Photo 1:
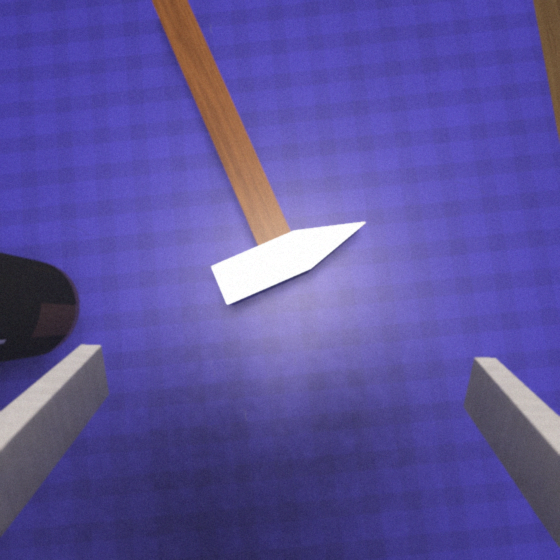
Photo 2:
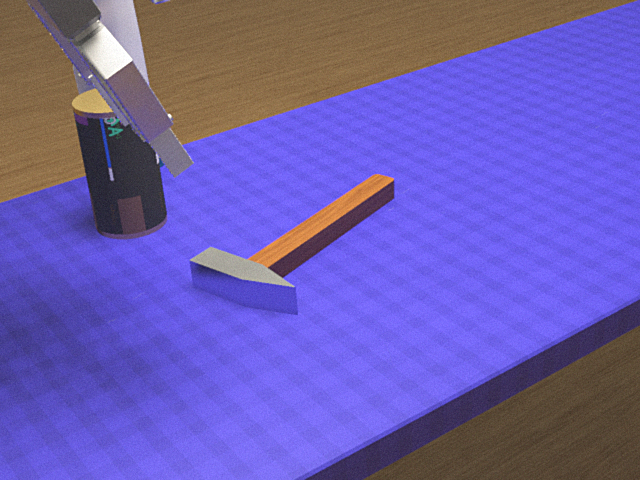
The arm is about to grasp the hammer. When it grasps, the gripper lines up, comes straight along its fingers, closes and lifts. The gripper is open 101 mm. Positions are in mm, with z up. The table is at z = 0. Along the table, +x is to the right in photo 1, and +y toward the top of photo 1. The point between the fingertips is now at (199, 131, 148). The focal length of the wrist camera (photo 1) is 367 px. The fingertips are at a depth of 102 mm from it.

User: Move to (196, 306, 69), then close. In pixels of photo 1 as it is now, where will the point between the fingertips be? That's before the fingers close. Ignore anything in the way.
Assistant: (280, 22)

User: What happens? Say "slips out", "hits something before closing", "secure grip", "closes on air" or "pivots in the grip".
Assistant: closes on air
